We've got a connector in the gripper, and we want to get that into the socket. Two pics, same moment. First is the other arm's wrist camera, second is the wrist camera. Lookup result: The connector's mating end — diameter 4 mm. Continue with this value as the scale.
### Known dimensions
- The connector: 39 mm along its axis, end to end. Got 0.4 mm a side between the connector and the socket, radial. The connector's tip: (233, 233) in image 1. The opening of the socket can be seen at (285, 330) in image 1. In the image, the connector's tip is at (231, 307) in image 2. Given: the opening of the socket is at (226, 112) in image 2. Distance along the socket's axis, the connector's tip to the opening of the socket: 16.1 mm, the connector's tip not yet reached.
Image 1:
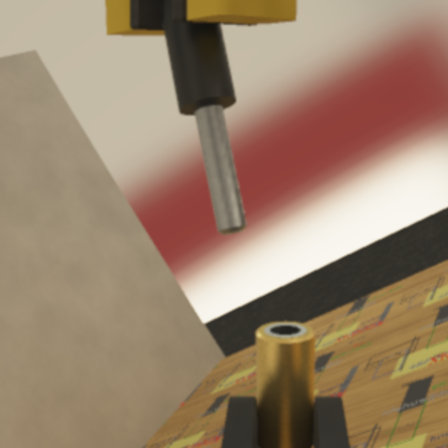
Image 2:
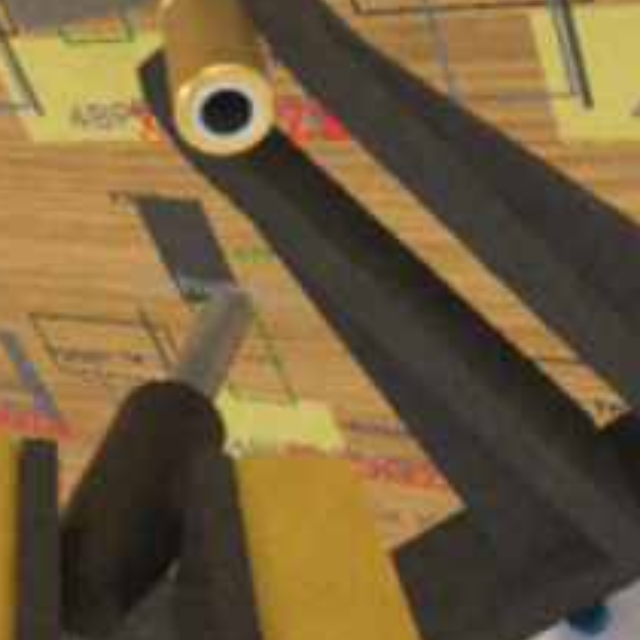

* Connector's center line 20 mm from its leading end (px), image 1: (205, 92)
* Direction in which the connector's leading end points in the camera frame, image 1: [0.20, 0.98, 0.05]
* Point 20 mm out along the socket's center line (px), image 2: (252, 232)
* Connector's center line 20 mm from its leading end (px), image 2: (164, 441)
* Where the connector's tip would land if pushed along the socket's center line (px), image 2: (212, 206)
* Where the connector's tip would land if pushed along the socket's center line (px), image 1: (235, 345)
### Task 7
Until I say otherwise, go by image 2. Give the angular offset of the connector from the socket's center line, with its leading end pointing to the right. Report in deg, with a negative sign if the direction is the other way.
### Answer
+18
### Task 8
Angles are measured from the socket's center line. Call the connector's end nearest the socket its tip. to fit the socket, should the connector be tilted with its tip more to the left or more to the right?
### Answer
left
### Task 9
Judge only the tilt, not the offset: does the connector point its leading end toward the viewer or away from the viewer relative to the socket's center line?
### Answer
Away
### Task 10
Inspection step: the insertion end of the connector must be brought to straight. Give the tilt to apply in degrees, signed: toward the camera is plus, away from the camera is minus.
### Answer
8°
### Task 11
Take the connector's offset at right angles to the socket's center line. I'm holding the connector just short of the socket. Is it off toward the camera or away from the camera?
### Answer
It's off away from the camera.
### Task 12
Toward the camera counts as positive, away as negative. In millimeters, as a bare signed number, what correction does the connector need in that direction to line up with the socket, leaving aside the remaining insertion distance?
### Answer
9.2
